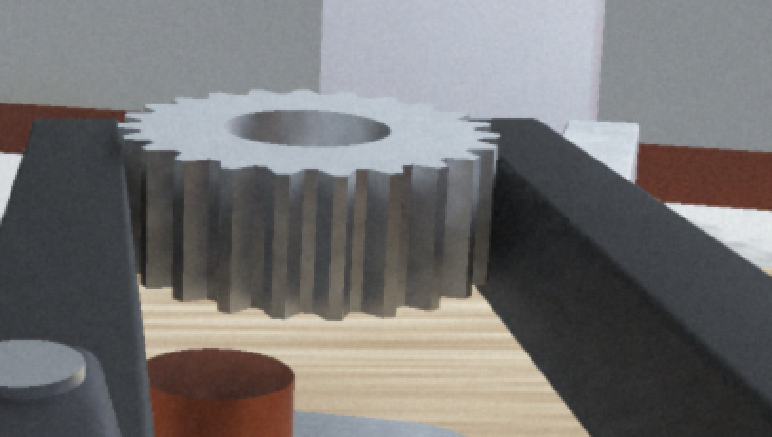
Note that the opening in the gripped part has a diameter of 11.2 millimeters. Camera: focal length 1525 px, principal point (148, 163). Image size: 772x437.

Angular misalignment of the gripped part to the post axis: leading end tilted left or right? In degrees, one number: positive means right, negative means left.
0
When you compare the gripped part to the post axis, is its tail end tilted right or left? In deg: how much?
0°
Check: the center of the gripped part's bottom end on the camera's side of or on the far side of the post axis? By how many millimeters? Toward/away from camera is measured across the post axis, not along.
far side, 1 mm
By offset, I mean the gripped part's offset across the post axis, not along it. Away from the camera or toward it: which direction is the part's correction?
Toward the camera.
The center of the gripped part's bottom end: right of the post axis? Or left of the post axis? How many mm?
right, 6 mm
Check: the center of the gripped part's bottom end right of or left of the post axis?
right
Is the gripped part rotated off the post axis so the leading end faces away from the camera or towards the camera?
away
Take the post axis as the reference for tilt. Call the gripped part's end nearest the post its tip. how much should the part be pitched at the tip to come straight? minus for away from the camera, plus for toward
+3°
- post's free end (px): (215, 372)
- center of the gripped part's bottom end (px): (302, 257)
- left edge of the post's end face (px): (137, 370)
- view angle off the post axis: 71°
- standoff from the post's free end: 8 mm
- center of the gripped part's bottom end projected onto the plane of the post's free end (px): (298, 372)
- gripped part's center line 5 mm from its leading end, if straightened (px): (304, 186)
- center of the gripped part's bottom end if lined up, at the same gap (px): (217, 257)
